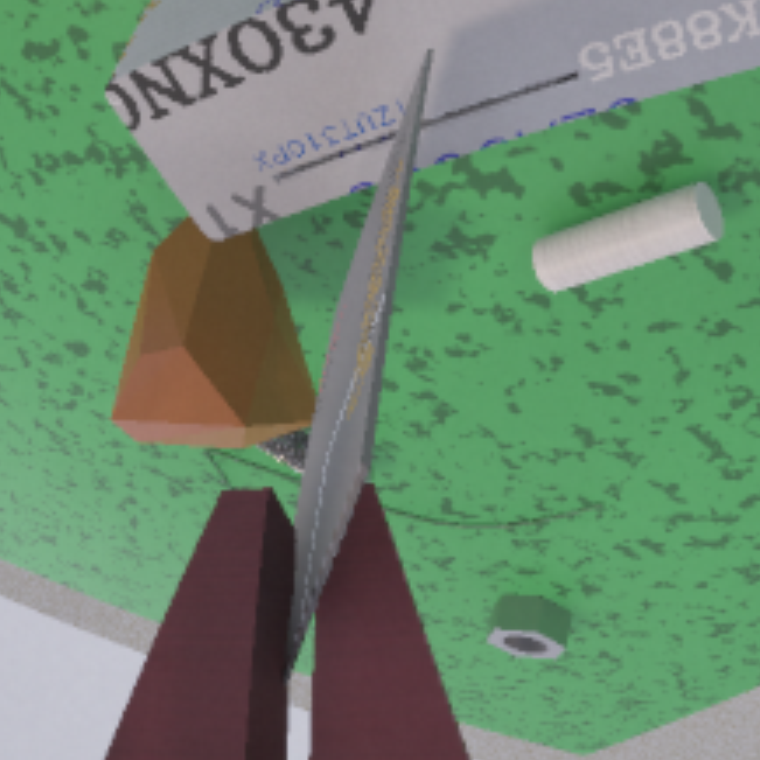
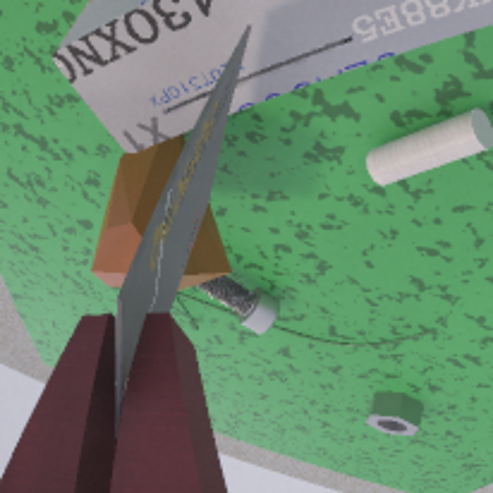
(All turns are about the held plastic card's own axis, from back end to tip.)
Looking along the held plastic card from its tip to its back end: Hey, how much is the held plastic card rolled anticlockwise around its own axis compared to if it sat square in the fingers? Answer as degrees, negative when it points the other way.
+24
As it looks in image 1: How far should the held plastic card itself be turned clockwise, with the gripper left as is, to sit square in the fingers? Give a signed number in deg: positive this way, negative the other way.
-24
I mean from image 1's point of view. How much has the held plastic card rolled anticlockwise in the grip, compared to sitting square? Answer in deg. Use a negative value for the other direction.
-24
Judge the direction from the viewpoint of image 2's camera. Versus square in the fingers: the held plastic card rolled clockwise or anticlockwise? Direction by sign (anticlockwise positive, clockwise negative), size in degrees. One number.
-24
